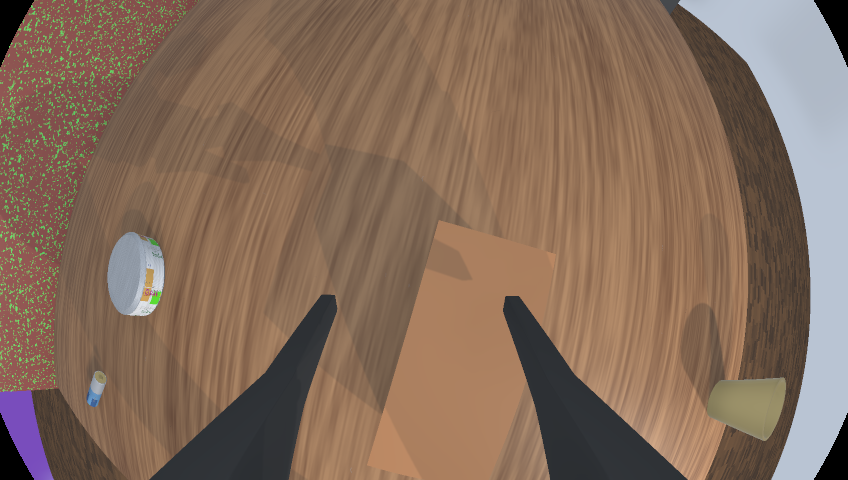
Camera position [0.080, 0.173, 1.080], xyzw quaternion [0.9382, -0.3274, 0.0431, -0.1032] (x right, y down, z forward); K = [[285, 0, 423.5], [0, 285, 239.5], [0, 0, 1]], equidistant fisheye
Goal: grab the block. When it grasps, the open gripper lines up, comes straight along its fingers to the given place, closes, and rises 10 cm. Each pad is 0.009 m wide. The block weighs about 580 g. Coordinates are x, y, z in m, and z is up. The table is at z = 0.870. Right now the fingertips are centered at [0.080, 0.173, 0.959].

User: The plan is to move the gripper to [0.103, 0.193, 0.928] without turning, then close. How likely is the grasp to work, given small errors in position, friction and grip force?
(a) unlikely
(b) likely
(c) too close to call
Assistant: a

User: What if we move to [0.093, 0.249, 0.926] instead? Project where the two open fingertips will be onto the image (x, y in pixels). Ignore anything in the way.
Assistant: [301, 188] and [419, 186]

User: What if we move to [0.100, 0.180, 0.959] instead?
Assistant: [363, 260] and [526, 260]

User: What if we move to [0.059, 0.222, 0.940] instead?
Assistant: [269, 250] and [400, 252]
